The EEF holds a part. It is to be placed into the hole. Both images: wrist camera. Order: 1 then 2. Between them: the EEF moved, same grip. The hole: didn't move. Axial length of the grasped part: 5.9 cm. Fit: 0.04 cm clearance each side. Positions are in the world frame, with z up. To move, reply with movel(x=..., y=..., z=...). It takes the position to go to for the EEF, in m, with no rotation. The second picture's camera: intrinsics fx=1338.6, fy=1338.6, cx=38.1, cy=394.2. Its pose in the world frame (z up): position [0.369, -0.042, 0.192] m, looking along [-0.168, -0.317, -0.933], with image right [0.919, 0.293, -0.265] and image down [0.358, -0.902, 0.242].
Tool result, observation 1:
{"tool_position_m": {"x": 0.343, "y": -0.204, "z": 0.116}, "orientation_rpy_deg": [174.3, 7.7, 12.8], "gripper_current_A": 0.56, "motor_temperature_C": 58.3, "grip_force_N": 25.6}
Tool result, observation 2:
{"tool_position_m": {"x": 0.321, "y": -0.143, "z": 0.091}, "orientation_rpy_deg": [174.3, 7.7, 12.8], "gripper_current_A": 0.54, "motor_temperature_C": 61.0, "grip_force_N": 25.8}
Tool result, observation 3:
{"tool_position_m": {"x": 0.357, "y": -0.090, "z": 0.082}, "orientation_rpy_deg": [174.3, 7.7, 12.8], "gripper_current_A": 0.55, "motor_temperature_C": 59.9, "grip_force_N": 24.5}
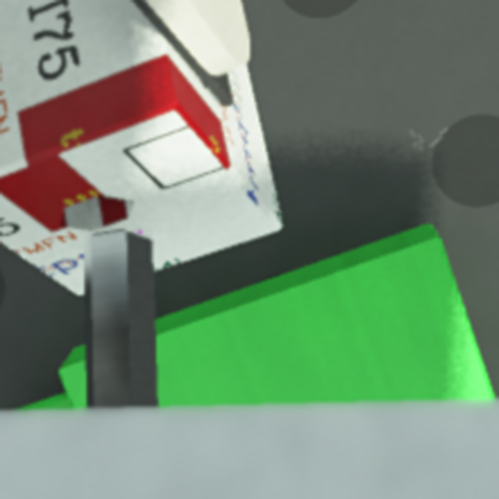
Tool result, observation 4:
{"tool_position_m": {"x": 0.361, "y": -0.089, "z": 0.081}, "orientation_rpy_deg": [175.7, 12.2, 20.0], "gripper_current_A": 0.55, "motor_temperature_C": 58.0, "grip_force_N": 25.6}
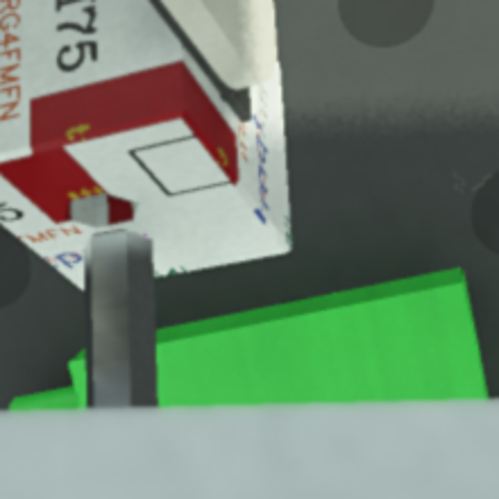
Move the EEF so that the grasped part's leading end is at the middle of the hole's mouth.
movel(x=0.358, y=-0.087, z=0.080)
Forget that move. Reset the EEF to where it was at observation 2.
movel(x=0.321, y=-0.143, z=0.091)
